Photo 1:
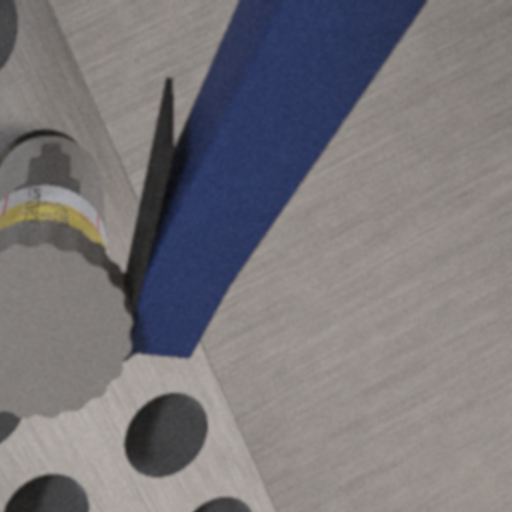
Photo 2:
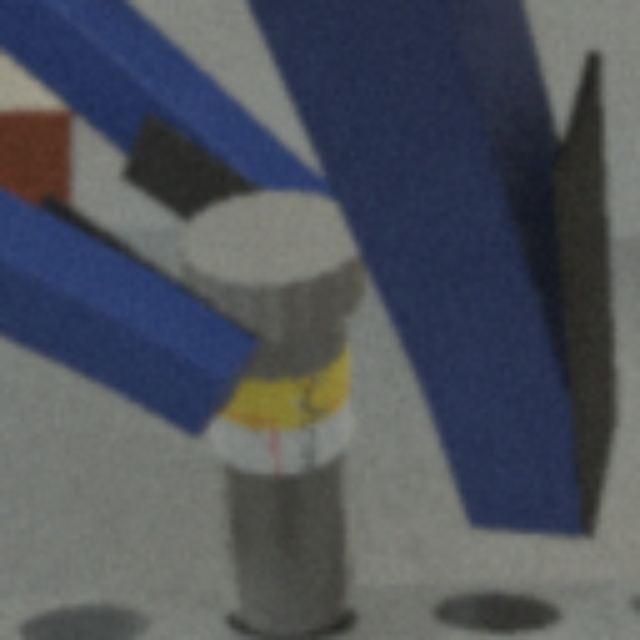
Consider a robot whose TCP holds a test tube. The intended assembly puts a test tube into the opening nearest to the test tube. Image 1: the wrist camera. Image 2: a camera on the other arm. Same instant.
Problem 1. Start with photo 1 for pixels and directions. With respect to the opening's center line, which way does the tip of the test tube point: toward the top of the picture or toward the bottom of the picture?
up
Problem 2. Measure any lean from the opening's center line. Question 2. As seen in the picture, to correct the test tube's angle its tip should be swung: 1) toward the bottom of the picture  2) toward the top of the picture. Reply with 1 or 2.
1
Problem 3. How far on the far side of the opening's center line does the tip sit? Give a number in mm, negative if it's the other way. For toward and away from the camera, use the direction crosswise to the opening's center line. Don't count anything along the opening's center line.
0
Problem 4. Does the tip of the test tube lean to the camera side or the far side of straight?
It leans to the far side, by 18°.
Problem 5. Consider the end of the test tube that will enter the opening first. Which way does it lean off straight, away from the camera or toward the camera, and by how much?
Away from the camera, 18°
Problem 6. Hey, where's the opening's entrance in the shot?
(41, 185)
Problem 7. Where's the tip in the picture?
(49, 189)
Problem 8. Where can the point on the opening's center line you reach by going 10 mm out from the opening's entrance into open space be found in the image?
(60, 194)
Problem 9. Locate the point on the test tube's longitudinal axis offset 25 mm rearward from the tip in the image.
(44, 233)
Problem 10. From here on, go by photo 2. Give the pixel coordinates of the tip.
(292, 595)
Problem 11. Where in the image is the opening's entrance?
(292, 619)
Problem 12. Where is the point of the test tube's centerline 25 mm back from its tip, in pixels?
(283, 469)
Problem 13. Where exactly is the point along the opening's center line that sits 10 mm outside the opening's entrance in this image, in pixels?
(291, 558)
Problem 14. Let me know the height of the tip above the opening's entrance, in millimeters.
4
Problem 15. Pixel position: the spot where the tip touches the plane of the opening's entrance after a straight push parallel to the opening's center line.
(292, 619)
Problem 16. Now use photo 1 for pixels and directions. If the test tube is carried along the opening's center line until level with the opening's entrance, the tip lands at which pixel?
(41, 185)
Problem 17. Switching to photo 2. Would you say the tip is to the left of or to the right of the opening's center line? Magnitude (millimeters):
0 mm
